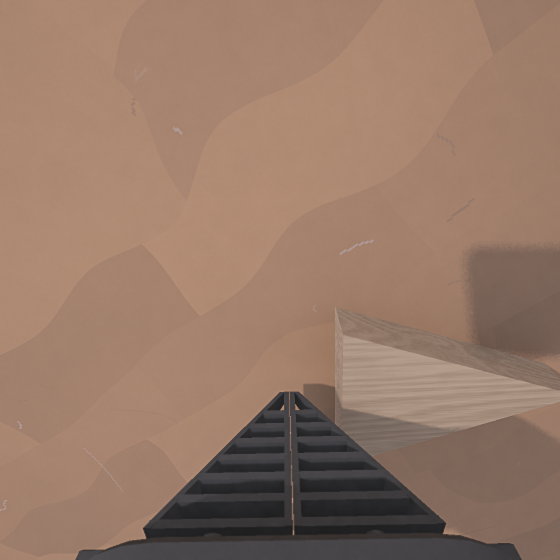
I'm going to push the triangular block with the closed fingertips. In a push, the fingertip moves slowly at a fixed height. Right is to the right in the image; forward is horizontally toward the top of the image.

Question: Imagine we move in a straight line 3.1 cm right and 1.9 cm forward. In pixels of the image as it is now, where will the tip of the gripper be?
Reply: (376, 358)

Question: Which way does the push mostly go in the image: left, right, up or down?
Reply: right

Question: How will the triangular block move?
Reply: It slides, and turns clockwise by about 20° (seen from above).

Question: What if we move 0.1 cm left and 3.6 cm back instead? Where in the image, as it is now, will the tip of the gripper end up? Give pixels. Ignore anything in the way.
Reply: (286, 459)

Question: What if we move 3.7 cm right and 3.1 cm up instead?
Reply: (413, 472)

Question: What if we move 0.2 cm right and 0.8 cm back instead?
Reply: (294, 413)

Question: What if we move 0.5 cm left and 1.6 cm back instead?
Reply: (277, 426)

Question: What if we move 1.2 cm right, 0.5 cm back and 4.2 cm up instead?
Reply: (336, 523)
